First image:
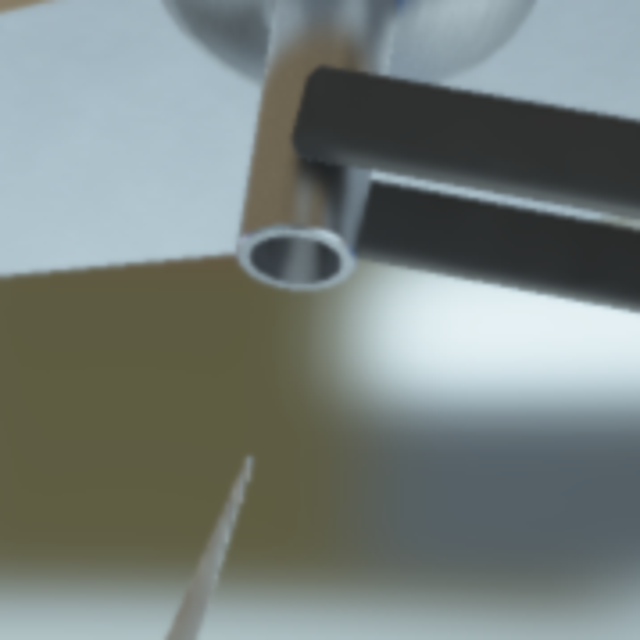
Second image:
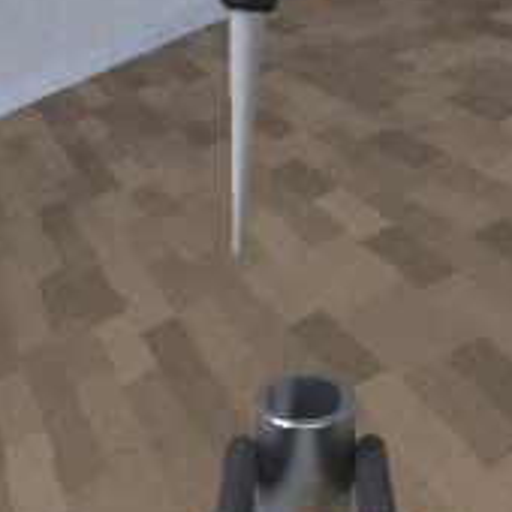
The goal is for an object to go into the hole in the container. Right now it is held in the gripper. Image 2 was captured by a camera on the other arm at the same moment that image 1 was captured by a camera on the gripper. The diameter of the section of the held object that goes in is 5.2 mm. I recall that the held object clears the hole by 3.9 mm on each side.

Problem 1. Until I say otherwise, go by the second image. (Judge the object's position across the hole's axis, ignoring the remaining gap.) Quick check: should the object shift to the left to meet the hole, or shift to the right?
It should shift to the right.

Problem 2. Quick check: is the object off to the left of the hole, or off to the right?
It's off to the left.

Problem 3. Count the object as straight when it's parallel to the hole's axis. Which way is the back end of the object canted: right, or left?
It's canted right.

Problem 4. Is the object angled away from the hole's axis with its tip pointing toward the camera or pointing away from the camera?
Toward

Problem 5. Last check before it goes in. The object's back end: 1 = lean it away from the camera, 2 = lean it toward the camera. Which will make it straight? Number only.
2

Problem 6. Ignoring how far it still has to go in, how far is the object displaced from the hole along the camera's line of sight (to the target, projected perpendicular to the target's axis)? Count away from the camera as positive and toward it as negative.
+2.7 mm

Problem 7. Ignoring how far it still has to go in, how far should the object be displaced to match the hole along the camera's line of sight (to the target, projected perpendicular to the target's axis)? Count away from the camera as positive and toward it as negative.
-2.7 mm
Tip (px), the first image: [250, 457]
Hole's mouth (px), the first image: [295, 260]
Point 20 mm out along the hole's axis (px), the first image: [272, 402]
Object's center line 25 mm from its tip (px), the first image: [191, 614]
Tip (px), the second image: [237, 253]
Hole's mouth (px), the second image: [305, 397]
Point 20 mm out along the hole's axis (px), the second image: [305, 286]
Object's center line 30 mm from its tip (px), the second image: [246, 46]
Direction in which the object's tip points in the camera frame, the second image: [-0.08, 0.94, 0.32]
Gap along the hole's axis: 24.5 mm
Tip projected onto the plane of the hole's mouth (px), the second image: [242, 390]
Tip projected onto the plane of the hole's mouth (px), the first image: [277, 295]

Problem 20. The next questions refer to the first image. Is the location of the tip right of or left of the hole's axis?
Left

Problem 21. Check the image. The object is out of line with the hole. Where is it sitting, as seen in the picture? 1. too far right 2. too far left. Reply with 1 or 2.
2
